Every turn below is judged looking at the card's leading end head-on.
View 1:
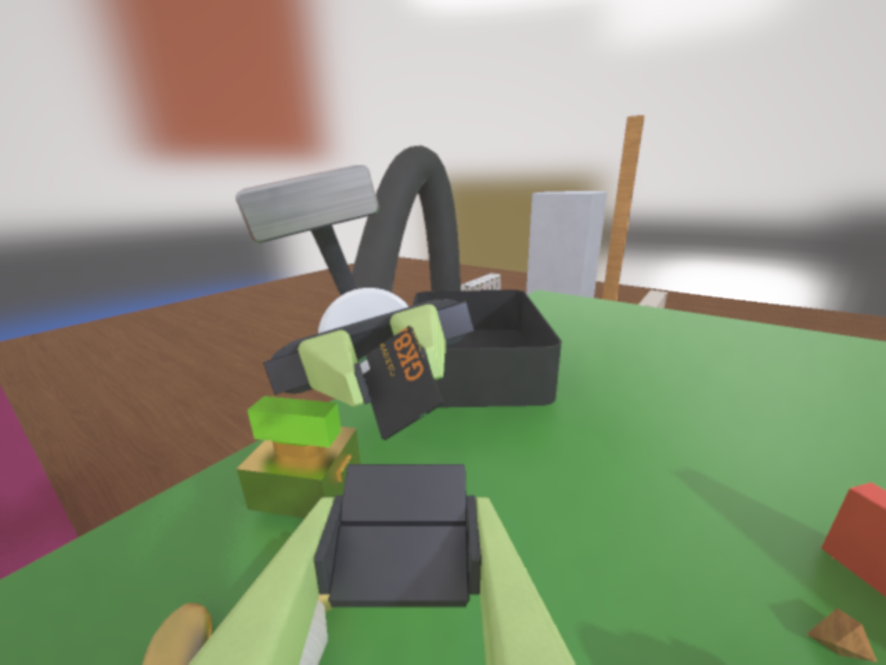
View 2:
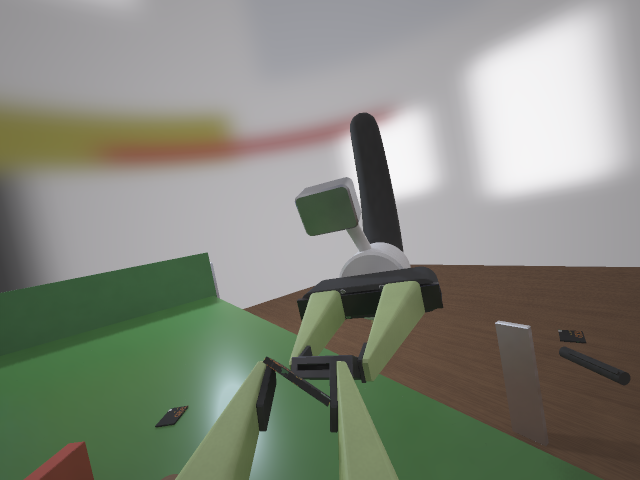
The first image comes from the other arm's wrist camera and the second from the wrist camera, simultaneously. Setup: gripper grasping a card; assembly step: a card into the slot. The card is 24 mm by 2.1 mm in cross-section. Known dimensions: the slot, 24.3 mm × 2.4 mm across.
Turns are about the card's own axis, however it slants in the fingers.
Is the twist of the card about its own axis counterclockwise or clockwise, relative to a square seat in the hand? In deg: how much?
30° counterclockwise
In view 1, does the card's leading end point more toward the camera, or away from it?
toward
